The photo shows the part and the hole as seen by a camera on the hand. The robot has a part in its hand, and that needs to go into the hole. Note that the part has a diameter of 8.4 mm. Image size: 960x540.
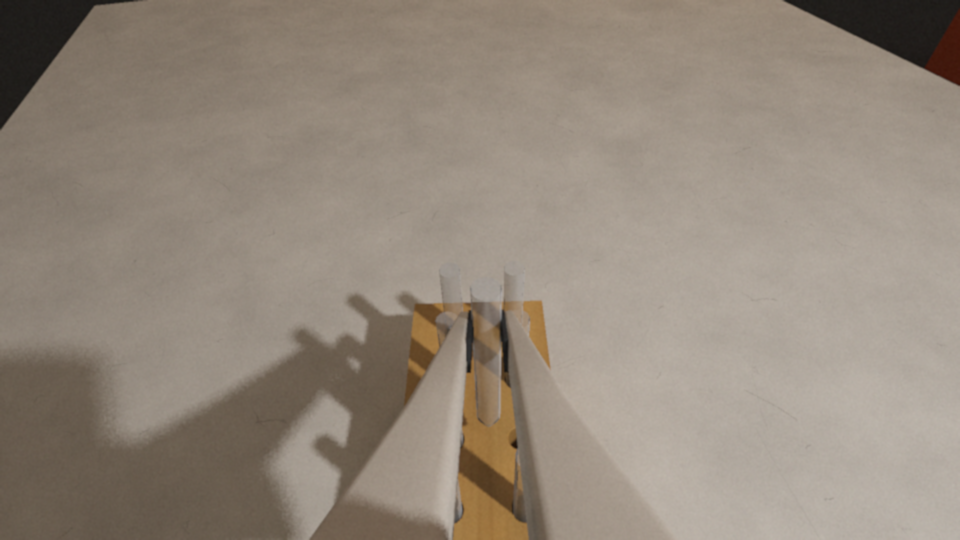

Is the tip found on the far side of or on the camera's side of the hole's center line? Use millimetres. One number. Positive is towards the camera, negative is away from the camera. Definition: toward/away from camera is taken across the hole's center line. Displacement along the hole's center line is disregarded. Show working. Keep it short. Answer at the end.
Tip at [488, 424], hole at [520, 437]
Gap along the axis ≈ 13.8 mm
Pushed straight in, it lands at [489, 442]
Its miss has a component of 5.5 px towards the camera
Scale that way ≈ 2.46 px/mm
Offset = 5.5 / 2.46 = 2.2 mm
Answer: 2.2
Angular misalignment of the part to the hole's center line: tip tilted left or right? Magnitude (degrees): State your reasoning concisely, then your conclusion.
Tip at [488, 424]
50 mm back along its center line: [486, 340]
If it were straight, that would be at [485, 340]
The difference has a component of 1.1 px right
At about 3.39 px/mm, that's 1.1 / 3.39 = 0.3 mm
Its top leans asin(0.3 / 50) = 0° that way
Answer: 0°
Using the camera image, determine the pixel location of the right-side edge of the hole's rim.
[532, 438]
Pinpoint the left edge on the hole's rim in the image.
[508, 437]
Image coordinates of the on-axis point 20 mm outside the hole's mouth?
[521, 411]
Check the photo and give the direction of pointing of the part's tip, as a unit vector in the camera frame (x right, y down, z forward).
[0.02, 0.71, 0.70]
